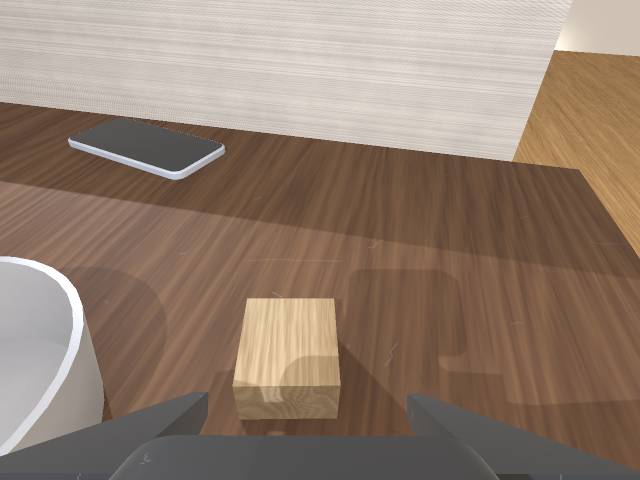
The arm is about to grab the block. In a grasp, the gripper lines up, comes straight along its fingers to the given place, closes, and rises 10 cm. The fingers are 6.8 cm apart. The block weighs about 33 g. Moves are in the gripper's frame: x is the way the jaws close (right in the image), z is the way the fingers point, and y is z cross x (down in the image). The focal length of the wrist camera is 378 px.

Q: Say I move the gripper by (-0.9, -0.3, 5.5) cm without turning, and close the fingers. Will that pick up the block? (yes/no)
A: yes
